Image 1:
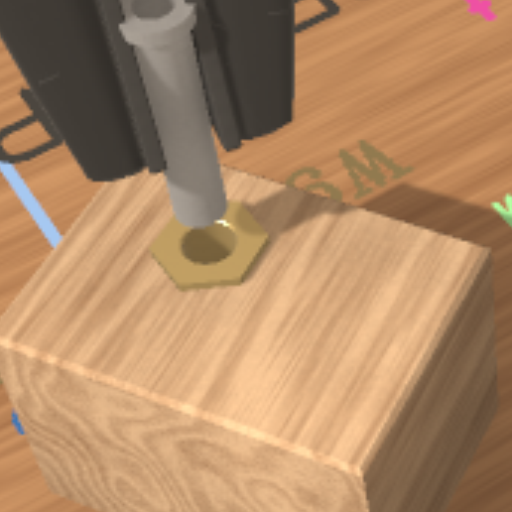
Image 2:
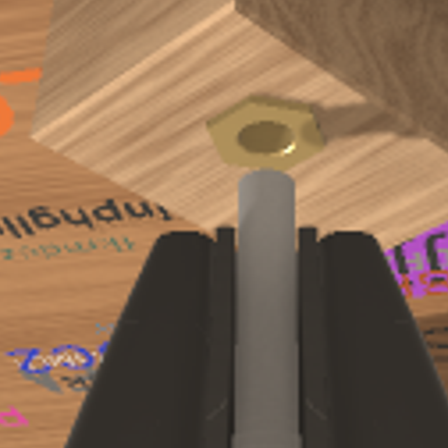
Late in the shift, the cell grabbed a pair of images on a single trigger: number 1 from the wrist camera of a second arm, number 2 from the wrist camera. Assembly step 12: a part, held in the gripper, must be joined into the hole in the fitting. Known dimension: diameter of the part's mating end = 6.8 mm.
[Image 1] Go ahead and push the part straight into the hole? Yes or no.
Yes. It's lined up and straight, so guide it straight in.
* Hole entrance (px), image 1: (209, 241)
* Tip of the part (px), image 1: (200, 207)
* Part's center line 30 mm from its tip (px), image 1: (158, 29)
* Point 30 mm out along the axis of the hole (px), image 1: (167, 71)
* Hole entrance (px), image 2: (266, 139)
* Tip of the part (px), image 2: (266, 185)
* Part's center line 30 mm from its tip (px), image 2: (266, 432)
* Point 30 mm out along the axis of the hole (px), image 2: (265, 369)
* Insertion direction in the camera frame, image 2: [0.00, -0.73, 0.68]
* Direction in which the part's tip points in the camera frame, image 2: [0.00, -0.74, 0.67]
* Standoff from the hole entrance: 7 mm
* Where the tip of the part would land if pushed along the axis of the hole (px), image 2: (266, 139)
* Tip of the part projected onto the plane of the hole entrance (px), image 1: (209, 241)
